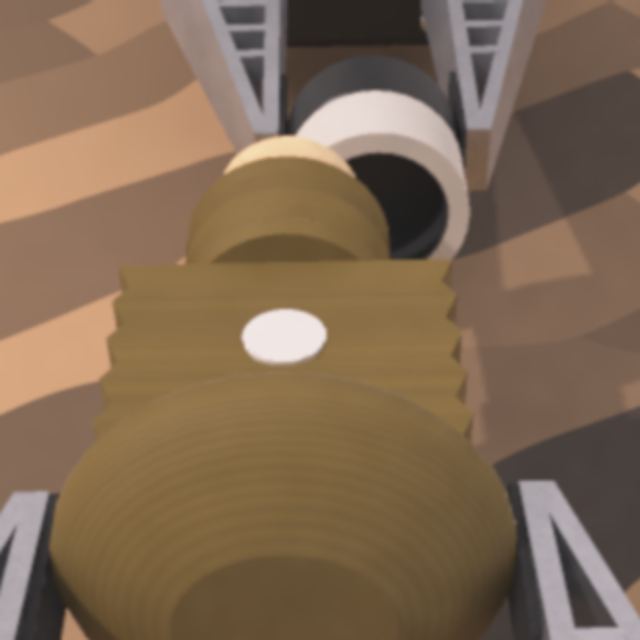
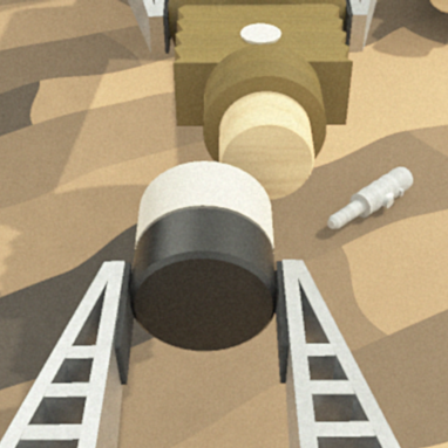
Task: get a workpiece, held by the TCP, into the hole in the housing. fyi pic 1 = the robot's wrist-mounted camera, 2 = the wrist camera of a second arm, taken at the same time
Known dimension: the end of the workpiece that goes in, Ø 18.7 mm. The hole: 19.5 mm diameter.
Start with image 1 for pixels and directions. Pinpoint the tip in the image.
(289, 195)

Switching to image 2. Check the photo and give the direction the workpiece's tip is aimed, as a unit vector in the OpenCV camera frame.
[0.01, 0.68, -0.73]

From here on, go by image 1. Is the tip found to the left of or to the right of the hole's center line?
Left

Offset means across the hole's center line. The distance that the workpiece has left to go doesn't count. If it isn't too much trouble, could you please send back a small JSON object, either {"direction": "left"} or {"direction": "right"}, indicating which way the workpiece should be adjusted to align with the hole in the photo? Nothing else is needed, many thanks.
{"direction": "right"}

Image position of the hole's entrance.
(377, 217)

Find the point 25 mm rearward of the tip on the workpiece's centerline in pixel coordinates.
(287, 308)

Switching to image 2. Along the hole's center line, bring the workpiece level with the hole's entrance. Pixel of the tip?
(268, 184)

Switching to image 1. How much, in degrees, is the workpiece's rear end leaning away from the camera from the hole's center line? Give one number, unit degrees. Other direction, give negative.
3

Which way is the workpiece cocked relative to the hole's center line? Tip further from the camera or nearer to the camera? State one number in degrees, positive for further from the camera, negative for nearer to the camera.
-3

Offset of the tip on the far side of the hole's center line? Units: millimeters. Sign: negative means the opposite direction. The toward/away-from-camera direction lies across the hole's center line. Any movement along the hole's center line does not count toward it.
-7.6

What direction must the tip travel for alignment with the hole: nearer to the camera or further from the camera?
Further

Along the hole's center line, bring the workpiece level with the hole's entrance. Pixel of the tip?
(289, 171)

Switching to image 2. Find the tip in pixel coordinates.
(267, 163)

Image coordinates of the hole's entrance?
(205, 214)
